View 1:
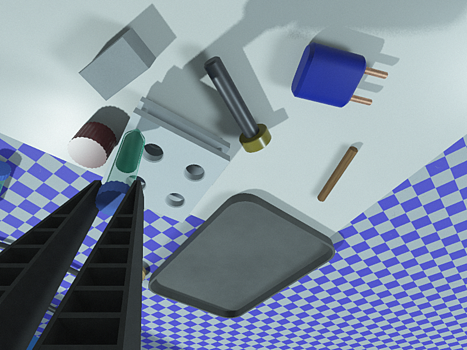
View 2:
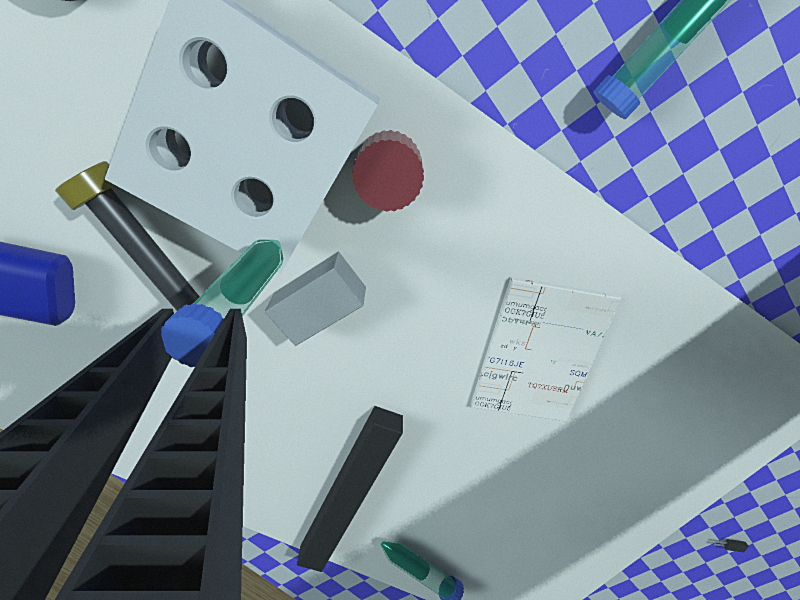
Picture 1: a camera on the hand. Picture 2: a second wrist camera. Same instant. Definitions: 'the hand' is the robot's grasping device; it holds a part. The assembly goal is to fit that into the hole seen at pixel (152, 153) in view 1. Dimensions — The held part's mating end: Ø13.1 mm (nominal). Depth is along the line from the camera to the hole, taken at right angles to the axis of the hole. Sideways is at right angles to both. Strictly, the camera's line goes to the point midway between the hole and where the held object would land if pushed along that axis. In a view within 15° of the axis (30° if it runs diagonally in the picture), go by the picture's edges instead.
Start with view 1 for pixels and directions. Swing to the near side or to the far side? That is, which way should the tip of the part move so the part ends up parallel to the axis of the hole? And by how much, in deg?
4 degrees to the near side
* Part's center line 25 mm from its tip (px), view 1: (130, 151)
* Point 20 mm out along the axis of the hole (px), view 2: (237, 215)
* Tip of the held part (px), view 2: (276, 243)
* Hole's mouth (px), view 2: (253, 198)
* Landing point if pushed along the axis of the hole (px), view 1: (137, 130)

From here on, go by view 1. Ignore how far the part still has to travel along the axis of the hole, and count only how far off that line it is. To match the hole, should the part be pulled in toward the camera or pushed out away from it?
Pushed out

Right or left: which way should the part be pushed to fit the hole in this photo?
It should be pushed to the right.

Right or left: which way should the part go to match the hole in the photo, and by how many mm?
Right, 14.6 mm
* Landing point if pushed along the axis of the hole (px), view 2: (276, 243)
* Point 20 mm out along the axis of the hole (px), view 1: (145, 171)
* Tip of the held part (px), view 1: (137, 130)
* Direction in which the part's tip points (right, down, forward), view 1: [-0.11, -0.60, 0.79]
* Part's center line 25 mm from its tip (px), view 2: (252, 271)

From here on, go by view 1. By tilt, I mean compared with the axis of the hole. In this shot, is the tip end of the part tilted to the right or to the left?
It's tilted to the left.

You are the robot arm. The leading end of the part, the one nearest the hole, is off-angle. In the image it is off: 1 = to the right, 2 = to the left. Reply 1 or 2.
2

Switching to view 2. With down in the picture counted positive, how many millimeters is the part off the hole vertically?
17.7 mm

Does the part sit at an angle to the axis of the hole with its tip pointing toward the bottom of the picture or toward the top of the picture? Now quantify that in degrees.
1 degree up
